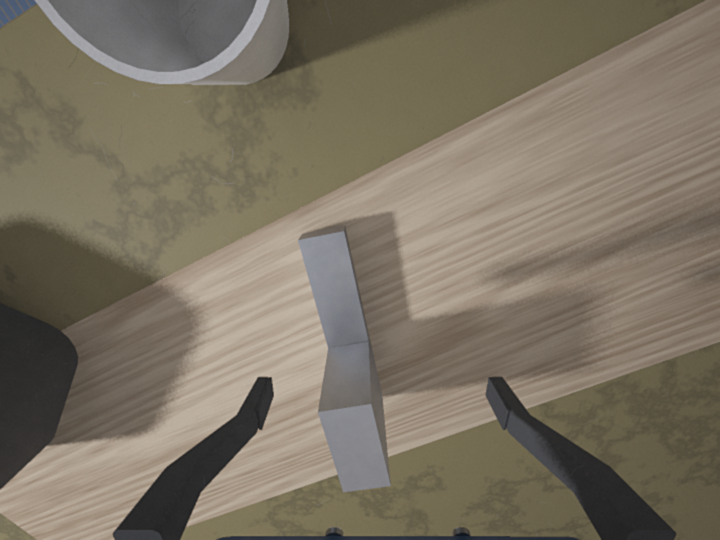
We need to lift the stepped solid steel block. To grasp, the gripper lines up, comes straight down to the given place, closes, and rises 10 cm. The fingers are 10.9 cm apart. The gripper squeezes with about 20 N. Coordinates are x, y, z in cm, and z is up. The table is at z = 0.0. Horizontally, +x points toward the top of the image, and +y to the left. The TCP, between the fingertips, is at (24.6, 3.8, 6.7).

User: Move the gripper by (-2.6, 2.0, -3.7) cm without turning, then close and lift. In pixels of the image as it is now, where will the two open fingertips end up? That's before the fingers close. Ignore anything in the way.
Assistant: (261, 377) and (428, 377)

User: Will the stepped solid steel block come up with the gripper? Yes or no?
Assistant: Yes
